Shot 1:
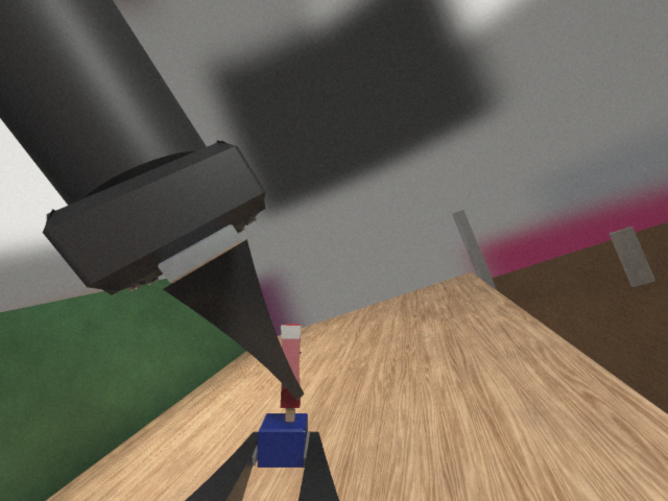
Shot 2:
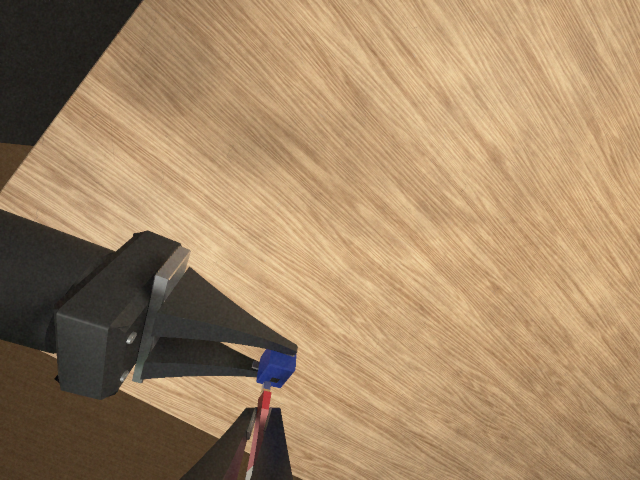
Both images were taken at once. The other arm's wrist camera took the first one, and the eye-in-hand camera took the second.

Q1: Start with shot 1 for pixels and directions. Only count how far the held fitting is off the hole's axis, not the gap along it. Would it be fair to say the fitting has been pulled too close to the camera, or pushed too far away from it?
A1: pulled
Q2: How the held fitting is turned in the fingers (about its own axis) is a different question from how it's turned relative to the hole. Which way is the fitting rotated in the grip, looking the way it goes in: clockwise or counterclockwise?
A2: clockwise
